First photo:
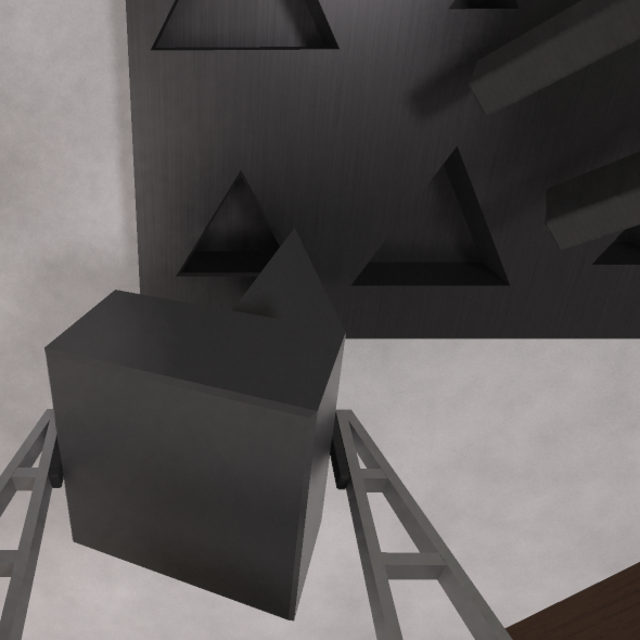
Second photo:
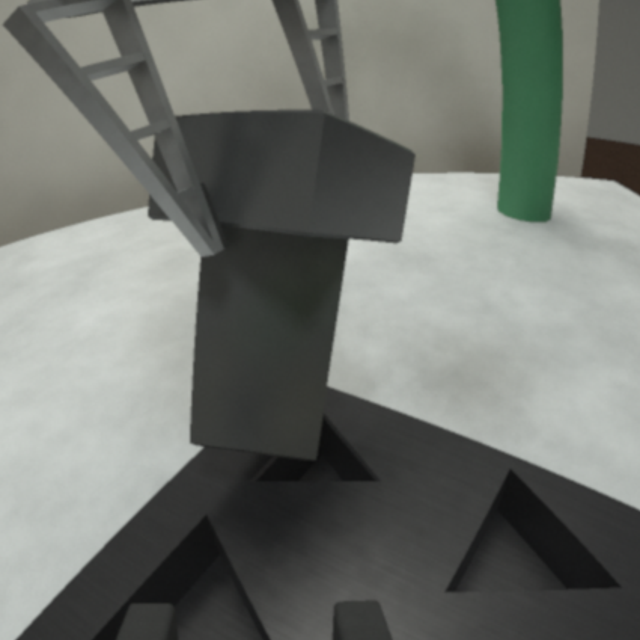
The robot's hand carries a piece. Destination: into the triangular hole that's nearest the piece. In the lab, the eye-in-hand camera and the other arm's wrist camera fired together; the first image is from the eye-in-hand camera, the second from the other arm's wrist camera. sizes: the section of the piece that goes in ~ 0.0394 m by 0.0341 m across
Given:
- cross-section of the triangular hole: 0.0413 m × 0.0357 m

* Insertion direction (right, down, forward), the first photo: [0.01, -0.44, 0.90]

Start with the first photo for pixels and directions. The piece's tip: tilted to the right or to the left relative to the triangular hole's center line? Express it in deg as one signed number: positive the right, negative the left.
21
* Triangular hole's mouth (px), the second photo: [316, 454]
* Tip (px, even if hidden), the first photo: [290, 290]

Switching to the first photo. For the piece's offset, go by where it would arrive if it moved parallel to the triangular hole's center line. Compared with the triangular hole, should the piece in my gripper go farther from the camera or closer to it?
It should go closer to the camera.
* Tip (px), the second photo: [256, 439]
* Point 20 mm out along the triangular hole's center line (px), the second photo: [313, 410]
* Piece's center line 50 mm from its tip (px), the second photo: [272, 286]
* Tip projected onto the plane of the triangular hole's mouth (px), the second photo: [262, 472]
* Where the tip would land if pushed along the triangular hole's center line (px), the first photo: [284, 273]
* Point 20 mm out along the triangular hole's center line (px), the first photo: [242, 264]
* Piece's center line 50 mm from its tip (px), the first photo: [244, 367]
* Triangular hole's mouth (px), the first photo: [238, 242]

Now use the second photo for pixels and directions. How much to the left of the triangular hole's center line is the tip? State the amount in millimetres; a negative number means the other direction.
20

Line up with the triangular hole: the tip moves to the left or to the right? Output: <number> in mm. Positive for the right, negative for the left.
20
